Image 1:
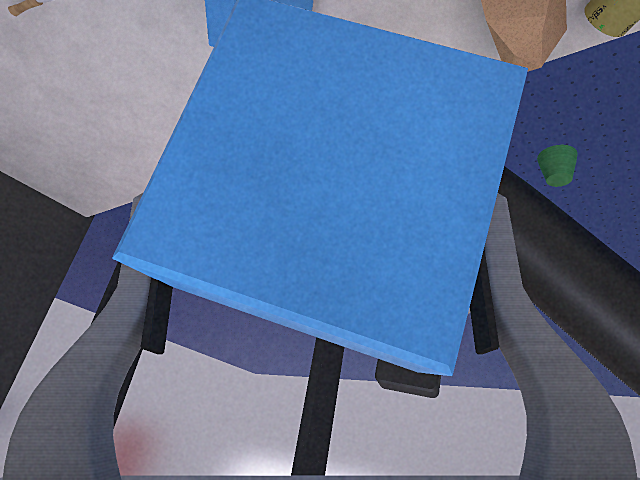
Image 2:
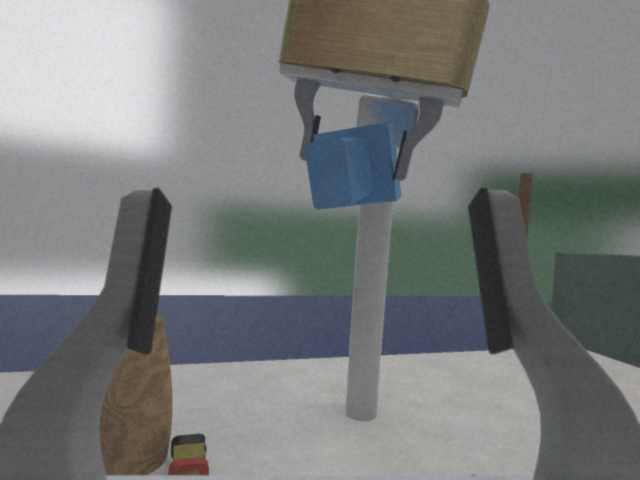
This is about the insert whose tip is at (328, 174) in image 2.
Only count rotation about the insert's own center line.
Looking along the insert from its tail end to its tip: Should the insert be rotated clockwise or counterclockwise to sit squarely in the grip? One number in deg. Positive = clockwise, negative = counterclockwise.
-19

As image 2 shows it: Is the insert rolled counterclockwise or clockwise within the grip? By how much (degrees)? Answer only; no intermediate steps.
19° counterclockwise

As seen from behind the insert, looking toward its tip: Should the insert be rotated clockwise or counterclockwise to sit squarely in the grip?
counterclockwise
